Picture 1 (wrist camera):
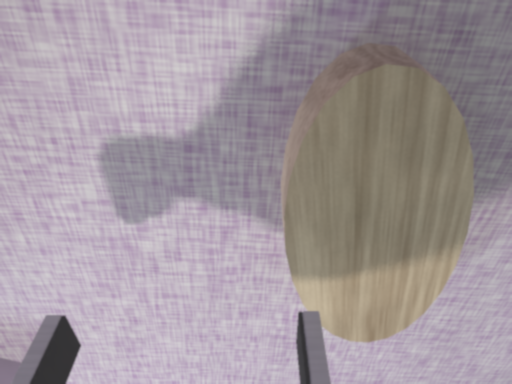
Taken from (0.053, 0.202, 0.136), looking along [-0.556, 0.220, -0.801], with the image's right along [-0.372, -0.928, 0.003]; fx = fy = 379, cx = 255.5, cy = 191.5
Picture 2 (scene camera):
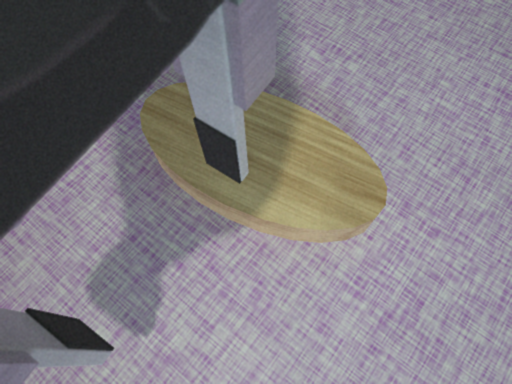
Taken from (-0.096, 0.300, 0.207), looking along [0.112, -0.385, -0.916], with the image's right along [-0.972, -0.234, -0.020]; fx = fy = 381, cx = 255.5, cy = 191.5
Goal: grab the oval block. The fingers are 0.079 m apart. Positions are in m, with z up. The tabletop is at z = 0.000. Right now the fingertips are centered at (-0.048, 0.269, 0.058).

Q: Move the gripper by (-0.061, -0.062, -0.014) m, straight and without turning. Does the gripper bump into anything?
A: No

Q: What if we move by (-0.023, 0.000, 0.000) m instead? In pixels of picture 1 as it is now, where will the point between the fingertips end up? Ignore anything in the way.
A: (213, 361)
